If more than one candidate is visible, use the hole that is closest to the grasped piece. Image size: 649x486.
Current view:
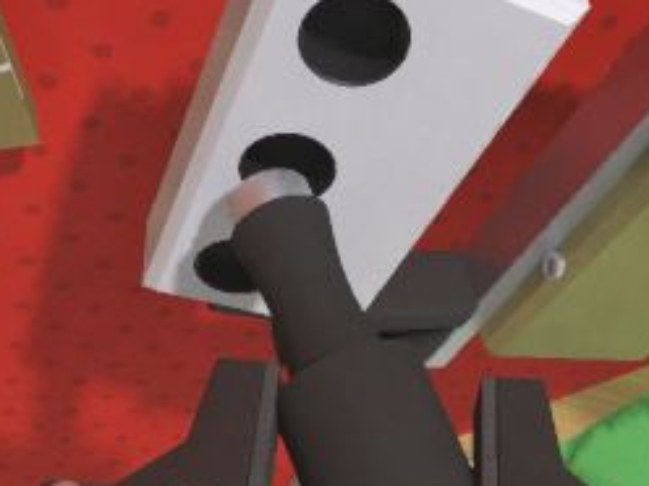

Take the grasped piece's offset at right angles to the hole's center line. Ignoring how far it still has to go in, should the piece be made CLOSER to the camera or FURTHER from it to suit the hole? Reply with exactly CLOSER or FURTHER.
CLOSER

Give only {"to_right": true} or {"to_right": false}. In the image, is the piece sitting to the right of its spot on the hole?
{"to_right": false}

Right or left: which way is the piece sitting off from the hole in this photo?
left

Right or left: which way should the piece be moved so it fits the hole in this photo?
right

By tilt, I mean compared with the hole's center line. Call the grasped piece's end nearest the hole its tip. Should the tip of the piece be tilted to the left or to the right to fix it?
The tip should be tilted to the right.

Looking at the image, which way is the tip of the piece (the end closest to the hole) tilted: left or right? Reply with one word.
left

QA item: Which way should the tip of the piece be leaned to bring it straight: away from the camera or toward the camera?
The tip should be leaned 6° away from the camera.
